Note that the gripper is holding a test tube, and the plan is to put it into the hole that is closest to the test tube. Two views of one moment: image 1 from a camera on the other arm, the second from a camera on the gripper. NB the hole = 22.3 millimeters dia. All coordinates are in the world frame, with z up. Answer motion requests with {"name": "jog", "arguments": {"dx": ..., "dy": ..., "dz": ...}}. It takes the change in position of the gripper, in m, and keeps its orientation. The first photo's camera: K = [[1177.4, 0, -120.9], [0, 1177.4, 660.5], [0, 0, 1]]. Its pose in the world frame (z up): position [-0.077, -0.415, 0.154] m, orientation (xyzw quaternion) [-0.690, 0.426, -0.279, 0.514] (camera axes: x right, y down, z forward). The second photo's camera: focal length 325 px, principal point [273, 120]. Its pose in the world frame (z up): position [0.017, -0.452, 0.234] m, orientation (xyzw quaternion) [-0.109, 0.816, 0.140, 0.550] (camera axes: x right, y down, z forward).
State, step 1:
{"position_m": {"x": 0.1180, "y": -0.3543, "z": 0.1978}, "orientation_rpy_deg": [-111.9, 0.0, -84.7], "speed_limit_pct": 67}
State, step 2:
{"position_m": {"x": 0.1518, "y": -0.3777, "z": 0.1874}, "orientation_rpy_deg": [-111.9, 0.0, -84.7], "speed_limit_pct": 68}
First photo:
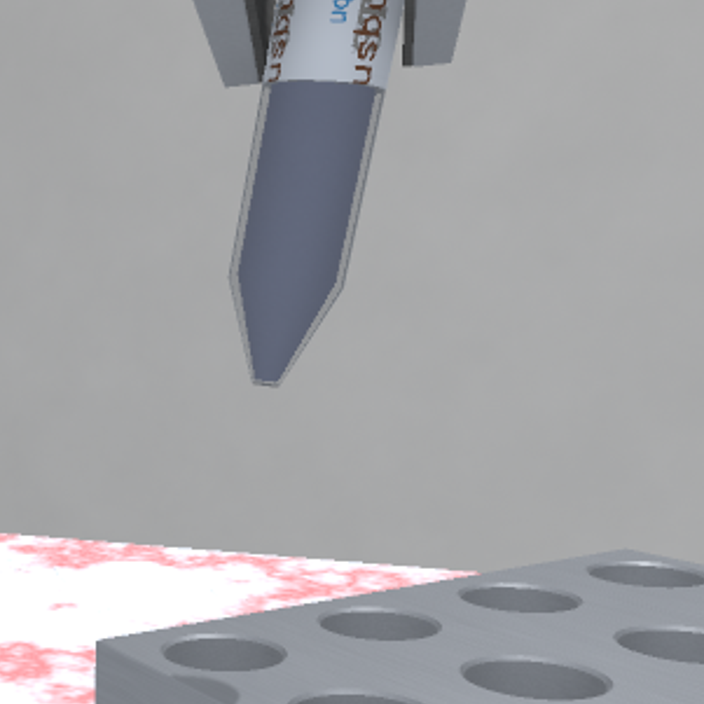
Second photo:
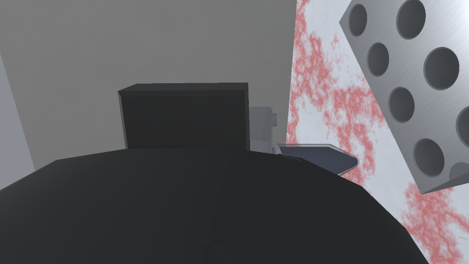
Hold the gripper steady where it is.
{"name": "jog", "arguments": {"dx": 0.0000, "dy": 0.0000, "dz": 0.0000}}
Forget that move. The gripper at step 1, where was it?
{"x": 0.1180, "y": -0.3543, "z": 0.1978}
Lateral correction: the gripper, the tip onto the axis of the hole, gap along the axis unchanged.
{"name": "jog", "arguments": {"dx": -0.0016, "dy": 0.0052, "dz": 0.0000}}
